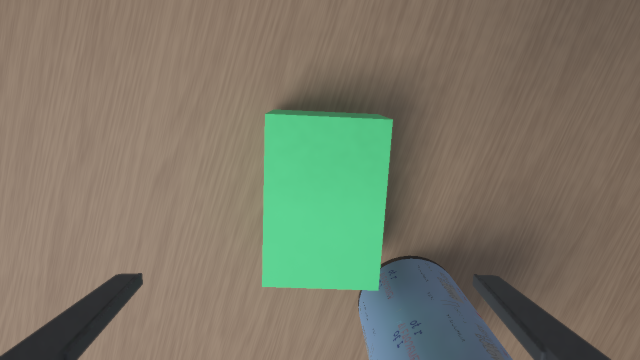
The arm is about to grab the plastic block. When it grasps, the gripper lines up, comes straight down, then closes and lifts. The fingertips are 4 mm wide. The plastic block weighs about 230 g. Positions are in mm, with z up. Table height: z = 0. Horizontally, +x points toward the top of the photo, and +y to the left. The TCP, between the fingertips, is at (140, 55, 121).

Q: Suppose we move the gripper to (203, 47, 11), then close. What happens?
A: The fingers miss it, and close on air.

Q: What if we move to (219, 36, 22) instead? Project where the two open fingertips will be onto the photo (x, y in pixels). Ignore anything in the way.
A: (241, 51) and (447, 55)

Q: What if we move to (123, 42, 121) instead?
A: (187, 325) and (506, 326)

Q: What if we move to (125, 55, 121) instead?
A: (147, 321) and (468, 322)

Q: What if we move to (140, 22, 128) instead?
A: (240, 288) and (585, 289)

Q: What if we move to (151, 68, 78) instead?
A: (150, 208) and (405, 210)

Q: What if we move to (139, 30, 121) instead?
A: (220, 280) and (546, 282)

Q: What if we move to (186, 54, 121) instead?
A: (129, 135) and (486, 140)
